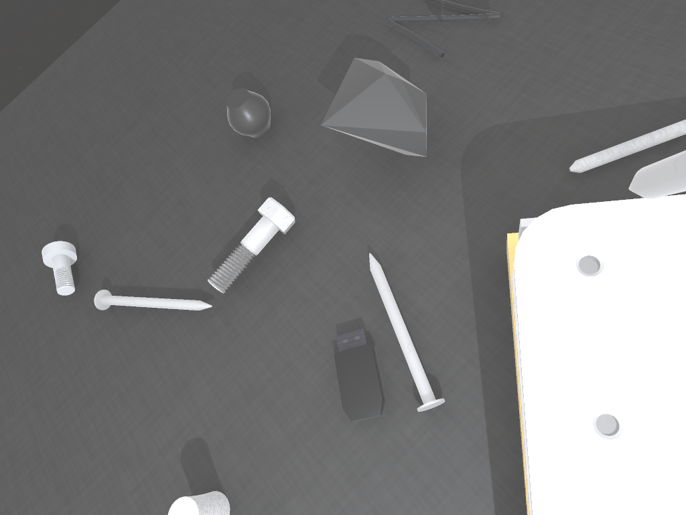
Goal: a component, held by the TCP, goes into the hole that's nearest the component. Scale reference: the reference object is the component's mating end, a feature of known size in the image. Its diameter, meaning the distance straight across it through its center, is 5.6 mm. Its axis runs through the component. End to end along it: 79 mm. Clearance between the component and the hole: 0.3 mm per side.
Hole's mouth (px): (590, 264)
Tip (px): (631, 188)
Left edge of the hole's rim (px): (579, 264)
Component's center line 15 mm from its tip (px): (670, 176)
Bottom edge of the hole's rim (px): (591, 273)
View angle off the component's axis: 20.6°
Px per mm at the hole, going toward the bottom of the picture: 3.0
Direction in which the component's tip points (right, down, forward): [0.22, -0.03, 0.98]
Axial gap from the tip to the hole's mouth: 69.8 mm
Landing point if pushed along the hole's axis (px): (575, 264)
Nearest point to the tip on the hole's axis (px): (658, 186)
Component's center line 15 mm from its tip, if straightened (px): (656, 153)
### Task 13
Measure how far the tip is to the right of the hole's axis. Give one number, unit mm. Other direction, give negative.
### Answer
-4.4
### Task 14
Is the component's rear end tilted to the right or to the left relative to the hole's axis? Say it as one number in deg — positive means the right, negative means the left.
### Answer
5.5
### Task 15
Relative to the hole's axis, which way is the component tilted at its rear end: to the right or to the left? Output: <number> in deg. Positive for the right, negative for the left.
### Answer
5.5
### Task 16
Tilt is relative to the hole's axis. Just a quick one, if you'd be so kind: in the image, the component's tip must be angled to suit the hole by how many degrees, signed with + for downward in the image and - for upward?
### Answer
+14.3°
